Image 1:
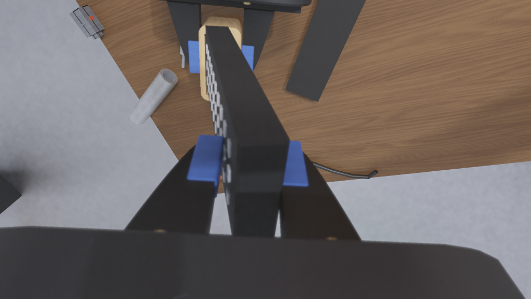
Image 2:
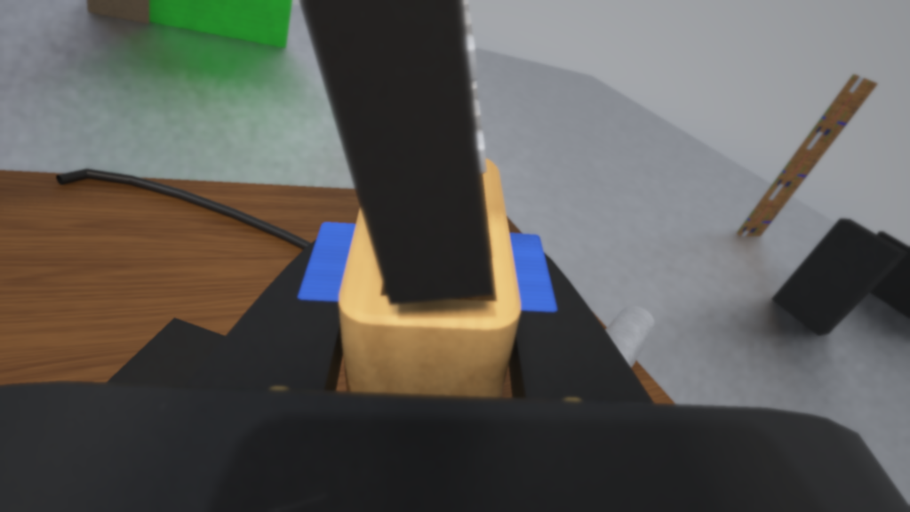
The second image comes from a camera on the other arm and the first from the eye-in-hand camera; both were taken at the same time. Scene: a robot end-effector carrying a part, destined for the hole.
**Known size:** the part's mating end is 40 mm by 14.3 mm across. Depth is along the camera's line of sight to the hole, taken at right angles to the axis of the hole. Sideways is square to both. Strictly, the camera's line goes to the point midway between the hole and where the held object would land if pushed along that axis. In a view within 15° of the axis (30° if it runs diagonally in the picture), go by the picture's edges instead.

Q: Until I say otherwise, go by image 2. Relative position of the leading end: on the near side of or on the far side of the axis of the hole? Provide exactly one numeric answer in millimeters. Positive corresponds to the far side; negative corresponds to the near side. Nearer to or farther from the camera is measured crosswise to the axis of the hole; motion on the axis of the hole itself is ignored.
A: -8.7

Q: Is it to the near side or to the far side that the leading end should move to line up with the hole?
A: Far side

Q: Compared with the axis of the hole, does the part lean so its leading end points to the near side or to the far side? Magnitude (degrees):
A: Far side, 1 degree

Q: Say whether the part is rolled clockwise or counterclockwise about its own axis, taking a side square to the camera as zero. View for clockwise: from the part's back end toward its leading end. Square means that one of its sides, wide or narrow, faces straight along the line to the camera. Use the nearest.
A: Clockwise

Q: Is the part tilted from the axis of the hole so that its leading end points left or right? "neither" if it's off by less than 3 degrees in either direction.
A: Right

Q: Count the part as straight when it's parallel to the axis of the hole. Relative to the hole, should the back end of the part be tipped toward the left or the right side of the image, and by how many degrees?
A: Toward the right side, 12 degrees

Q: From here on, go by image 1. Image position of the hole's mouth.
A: [218, 67]

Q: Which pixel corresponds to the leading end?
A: [216, 57]

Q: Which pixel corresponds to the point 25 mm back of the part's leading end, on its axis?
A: [220, 69]

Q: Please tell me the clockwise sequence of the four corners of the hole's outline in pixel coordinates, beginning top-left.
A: [204, 33], [231, 36], [230, 96], [205, 94]

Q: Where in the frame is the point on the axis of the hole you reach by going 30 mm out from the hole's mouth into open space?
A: [212, 83]

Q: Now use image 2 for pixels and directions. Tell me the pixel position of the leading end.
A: [443, 219]

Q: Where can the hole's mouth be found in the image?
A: [440, 218]

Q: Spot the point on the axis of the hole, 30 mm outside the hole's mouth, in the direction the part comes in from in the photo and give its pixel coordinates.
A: [452, 53]

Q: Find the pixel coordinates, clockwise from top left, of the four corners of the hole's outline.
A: [400, 159], [481, 164], [497, 301], [380, 295]

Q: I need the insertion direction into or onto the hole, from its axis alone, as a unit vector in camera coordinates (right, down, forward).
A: [-0.08, 0.78, 0.62]

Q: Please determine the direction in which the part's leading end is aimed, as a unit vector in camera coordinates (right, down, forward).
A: [0.13, 0.77, 0.63]

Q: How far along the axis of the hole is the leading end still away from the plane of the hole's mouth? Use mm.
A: 5.7 mm

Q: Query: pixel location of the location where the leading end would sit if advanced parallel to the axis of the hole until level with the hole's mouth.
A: [440, 246]

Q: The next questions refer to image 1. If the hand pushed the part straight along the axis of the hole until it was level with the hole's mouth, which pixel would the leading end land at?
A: [217, 54]
